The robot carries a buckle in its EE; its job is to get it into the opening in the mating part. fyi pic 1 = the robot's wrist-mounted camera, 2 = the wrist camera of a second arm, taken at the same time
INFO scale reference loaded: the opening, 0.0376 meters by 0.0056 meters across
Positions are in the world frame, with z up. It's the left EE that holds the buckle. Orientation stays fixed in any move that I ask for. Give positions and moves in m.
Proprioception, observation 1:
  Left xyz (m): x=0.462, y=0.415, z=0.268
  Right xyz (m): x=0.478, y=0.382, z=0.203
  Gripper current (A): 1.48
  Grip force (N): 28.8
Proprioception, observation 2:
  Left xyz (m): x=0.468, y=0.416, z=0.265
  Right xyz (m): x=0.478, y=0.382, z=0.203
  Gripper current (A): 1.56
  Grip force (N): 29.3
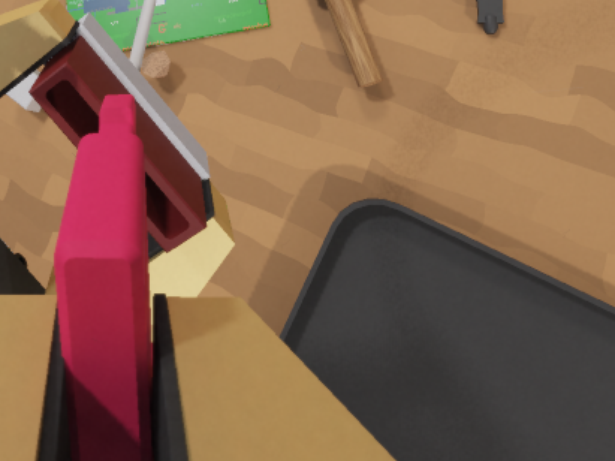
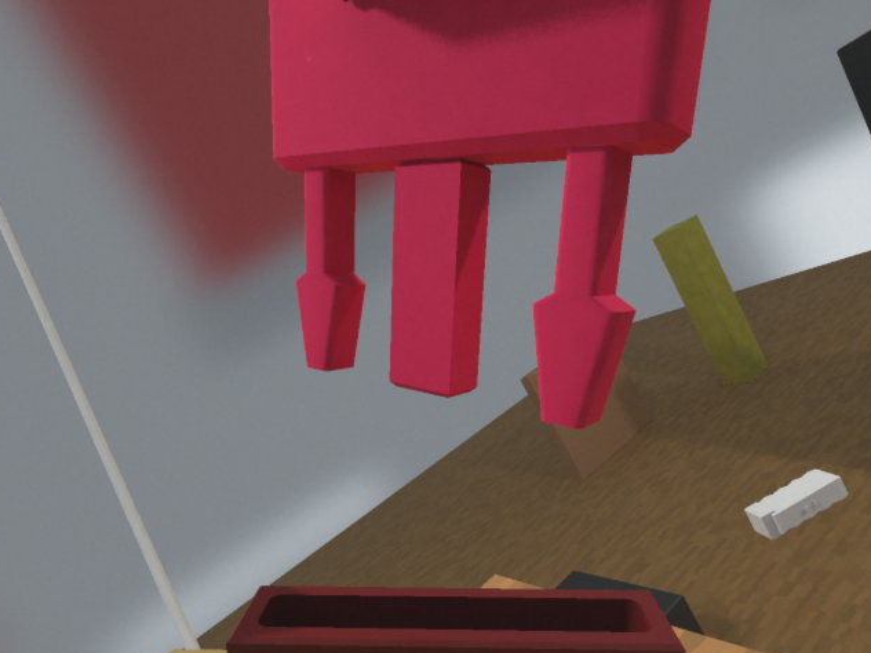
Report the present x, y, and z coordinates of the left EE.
x=0.468, y=0.416, z=0.265

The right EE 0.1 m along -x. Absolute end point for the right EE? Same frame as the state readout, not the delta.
x=0.378, y=0.382, z=0.203

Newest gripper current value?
1.56 A

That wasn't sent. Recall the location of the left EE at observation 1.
x=0.462, y=0.415, z=0.268
